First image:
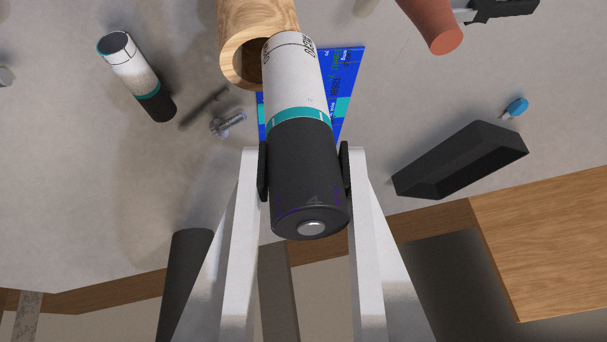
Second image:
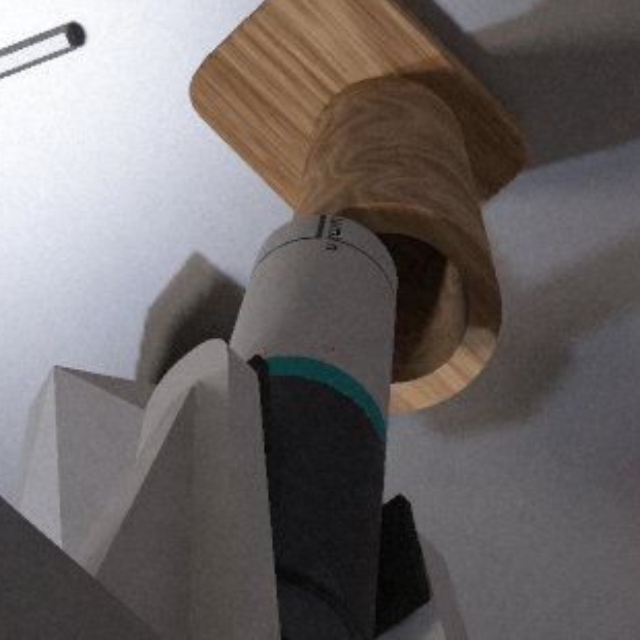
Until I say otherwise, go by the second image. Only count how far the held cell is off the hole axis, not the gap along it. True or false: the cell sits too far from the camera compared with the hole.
False
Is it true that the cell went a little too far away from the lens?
No
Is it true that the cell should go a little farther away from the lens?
Yes
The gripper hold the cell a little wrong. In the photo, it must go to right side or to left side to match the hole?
Right side
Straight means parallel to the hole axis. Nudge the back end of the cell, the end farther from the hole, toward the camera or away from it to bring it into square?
Toward the camera
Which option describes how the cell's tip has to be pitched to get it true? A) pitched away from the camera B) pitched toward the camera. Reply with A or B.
A
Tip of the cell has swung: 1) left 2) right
2
